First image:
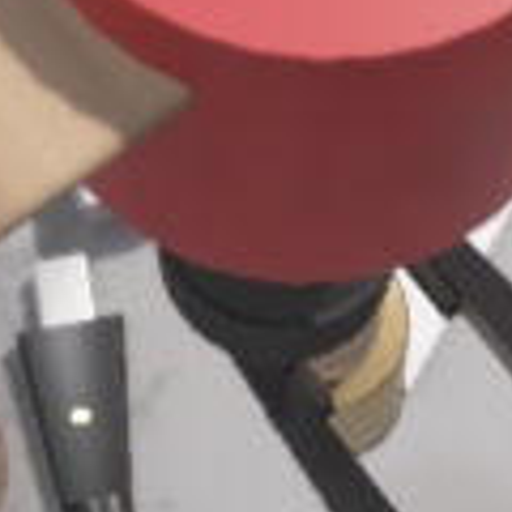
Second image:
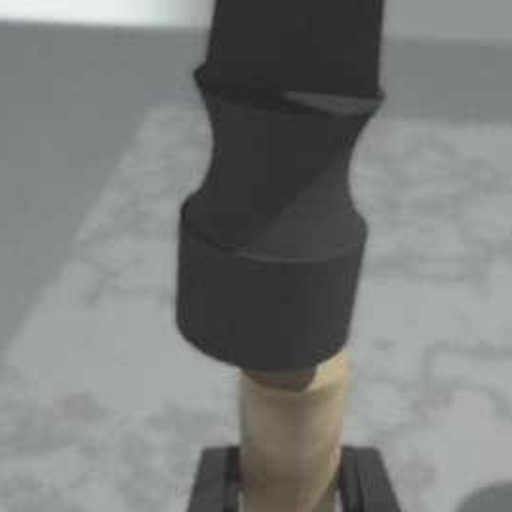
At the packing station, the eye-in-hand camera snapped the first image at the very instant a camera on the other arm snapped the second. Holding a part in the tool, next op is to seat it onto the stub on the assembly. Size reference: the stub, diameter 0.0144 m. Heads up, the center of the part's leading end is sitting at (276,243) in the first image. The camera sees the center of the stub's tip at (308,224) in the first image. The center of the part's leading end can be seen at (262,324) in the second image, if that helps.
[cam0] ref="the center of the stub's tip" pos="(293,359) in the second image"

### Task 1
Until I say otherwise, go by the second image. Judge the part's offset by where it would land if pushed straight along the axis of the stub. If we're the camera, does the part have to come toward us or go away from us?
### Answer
away from us
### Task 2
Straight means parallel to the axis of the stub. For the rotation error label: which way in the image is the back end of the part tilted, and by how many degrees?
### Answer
Right, 5°
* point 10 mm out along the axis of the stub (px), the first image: (305,200)
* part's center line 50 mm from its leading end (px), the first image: (294,49)
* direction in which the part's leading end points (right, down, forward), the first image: [0.01, 0.45, 0.89]
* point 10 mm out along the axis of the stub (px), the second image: (295,292)
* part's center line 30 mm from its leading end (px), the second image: (290,75)
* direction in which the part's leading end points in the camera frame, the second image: [-0.09, 0.77, 0.63]
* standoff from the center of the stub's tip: 5.9 mm
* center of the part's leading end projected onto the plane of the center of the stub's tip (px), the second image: (261,362)
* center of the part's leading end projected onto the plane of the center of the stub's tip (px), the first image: (279,256)
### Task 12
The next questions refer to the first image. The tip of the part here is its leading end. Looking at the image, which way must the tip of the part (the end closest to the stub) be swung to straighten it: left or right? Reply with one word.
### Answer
right
